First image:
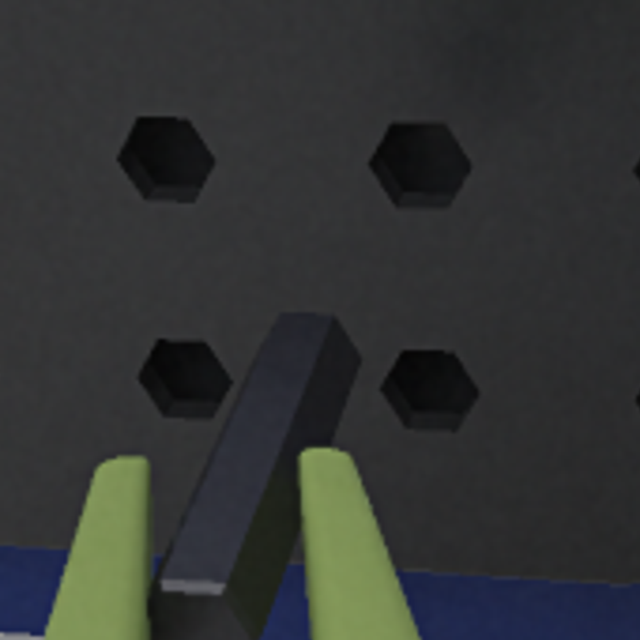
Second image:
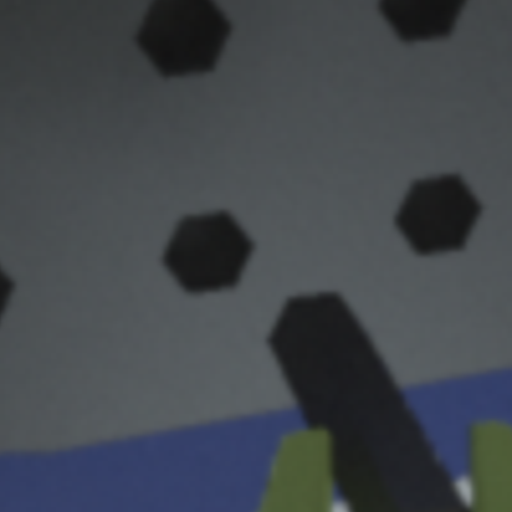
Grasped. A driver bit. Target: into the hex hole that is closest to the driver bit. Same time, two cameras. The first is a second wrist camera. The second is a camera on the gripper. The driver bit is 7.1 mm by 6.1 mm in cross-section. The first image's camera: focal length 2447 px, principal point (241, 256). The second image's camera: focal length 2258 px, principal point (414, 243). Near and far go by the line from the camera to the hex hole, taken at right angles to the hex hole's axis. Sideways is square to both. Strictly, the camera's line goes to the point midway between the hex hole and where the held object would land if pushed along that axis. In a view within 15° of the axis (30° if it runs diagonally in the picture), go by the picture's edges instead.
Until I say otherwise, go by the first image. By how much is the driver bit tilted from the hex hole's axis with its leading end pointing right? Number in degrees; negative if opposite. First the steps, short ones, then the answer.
Leading end at (310, 353)
30 mm back along its center line: (215, 584)
If it were straight, that would be at (192, 583)
The difference has a component of 20.6 px right
At about 18.29 px/mm, that's 20.6 / 18.29 = 1.1 mm
Its back end leans asin(1.1 / 30) = 2° that way, so its leading end points left
Final answer: -2

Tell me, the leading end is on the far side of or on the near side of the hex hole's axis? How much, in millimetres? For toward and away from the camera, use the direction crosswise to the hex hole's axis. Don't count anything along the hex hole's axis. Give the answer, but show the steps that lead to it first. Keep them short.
The first image: leading end at (310, 353), hex hole at (420, 165)
The second image: leading end at (314, 331), hex hole at (208, 252)
Let g be the gap along the axis, d the offset away from the first image's camera, and s the offset to the right in the first image
s ≈ -1.0 mm
In the first image it looks 14.2 mm out along the axis: 0.39 g + 0.92 d + 0.01 s = 14.2
In the second image it looks 8.6 mm out along the axis: 0.38 g - 0.6 d - 0.7 s = 8.6
Solving: g = 27.1 mm, d = 4.0 mm
Final answer: far side, 4.0 mm

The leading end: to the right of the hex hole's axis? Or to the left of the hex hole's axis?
left
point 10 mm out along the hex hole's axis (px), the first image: (395, 215)
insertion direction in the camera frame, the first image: [0.24, -0.39, 0.89]
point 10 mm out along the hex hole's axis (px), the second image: (232, 295)
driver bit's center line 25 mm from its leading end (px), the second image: (394, 483)
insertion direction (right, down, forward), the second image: [-0.28, -0.33, 0.90]
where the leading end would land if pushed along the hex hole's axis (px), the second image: (236, 212)
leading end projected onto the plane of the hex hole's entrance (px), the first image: (386, 203)

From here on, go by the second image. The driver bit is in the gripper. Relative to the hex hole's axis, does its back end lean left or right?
left

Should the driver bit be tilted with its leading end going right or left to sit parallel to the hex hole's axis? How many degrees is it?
left, 2°
